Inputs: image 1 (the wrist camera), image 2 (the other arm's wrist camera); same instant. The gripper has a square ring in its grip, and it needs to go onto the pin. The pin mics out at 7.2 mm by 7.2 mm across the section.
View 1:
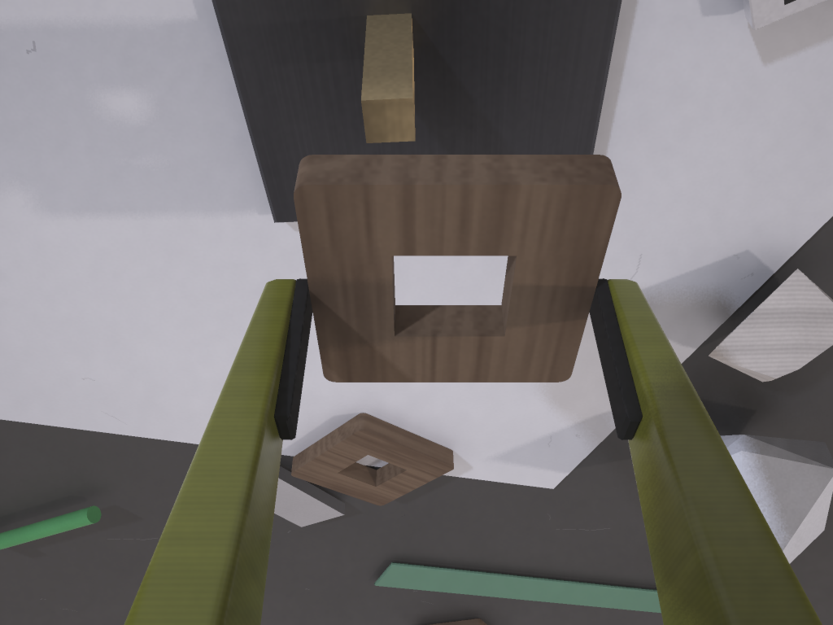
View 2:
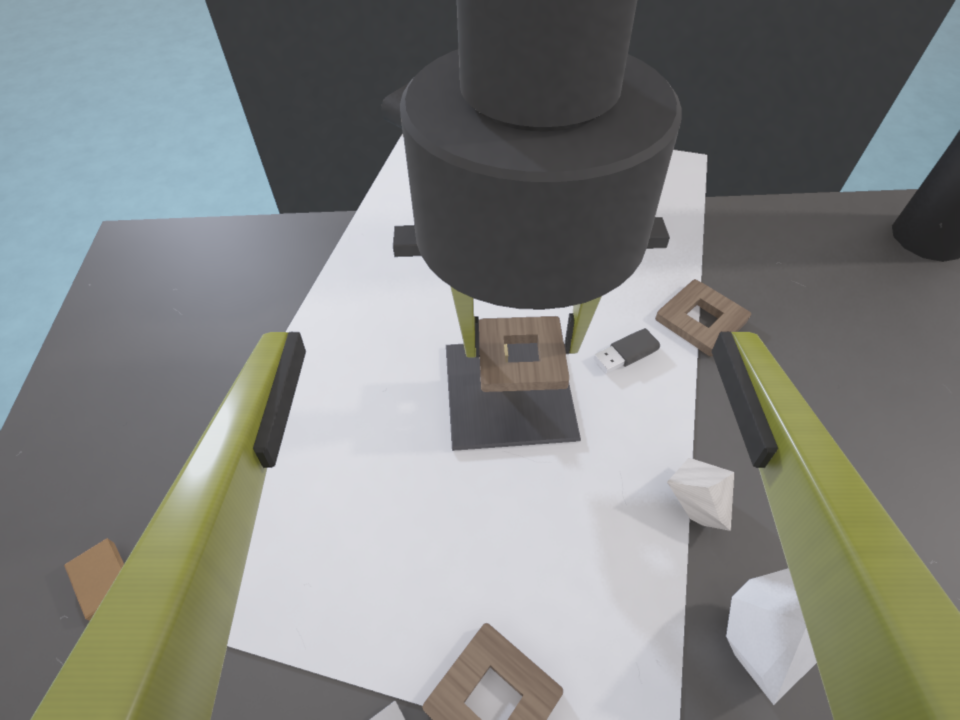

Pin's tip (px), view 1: [388, 121]
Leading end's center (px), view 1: [450, 267]
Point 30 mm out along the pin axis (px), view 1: [385, 276]
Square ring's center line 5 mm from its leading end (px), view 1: [451, 291]
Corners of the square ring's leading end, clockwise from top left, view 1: [297, 153], [614, 153], [563, 351], [327, 351]
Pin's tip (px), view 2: [500, 350]
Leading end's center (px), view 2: [521, 356]
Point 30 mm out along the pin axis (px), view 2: [502, 311]
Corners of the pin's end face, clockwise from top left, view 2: [492, 345], [506, 344], [508, 355], [494, 356]
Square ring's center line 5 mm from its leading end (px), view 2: [522, 350]
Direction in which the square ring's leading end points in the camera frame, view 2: [0.01, 0.63, 0.78]
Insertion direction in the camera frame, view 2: [0.00, 0.59, 0.81]
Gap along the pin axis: 14.3 mm
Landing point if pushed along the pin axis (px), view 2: [519, 374]
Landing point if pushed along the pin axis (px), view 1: [446, 201]

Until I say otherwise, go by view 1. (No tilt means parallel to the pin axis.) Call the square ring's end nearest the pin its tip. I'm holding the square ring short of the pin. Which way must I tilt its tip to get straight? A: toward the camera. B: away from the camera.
A

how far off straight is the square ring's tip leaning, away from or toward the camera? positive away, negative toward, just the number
+2°

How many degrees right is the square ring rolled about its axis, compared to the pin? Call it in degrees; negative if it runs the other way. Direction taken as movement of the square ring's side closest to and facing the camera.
3

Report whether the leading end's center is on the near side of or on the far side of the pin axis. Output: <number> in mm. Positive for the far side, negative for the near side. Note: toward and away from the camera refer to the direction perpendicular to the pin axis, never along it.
15.3

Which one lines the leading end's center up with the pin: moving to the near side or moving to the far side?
Near side
